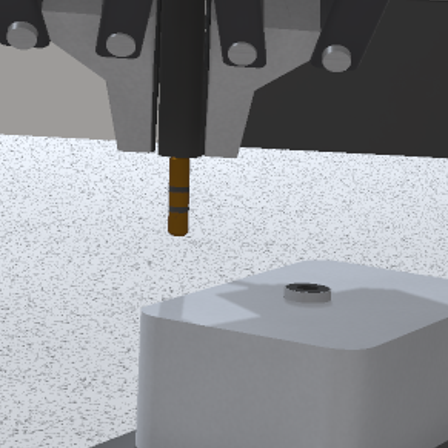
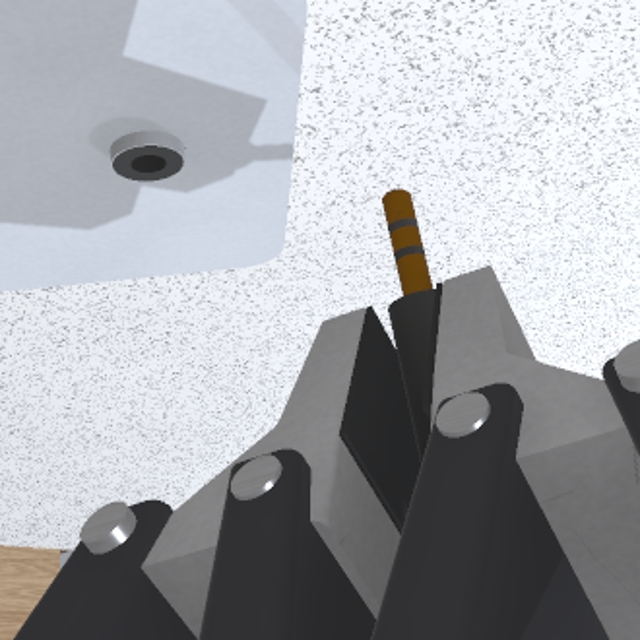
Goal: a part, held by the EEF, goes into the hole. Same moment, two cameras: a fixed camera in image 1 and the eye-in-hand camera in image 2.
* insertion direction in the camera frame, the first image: [-0.09, 0.97, 0.22]

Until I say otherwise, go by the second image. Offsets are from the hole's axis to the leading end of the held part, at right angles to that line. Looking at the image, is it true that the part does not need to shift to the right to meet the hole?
Yes

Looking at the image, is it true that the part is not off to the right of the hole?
No
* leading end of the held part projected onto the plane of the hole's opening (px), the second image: (388, 159)
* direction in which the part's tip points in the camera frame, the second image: [-0.23, -0.87, 0.43]
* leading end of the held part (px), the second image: (395, 193)
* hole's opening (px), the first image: (307, 288)
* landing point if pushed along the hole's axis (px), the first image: (176, 261)
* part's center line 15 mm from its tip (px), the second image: (422, 311)
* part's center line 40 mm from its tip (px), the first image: (183, 3)

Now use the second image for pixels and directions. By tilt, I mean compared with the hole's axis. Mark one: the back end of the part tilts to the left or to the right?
right

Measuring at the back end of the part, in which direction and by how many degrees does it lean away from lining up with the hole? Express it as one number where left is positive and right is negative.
-2°
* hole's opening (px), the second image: (148, 163)

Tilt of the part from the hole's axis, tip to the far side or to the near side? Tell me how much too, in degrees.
near side, 1°

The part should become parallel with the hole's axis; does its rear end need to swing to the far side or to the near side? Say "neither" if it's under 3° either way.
neither
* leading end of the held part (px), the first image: (177, 235)

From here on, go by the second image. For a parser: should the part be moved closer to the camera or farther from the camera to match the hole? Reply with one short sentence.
It should be moved closer to the camera.

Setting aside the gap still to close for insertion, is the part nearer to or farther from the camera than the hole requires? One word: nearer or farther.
farther
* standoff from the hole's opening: 4.8 mm
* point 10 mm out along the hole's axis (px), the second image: (154, 244)
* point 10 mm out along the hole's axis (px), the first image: (311, 230)

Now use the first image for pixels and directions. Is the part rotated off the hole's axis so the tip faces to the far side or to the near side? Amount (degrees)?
near side, 2°

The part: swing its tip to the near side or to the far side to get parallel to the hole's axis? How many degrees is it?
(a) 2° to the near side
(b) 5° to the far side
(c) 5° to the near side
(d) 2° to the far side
d

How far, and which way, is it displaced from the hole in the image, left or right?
22.4 mm left

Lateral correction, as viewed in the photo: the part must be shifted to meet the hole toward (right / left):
Right
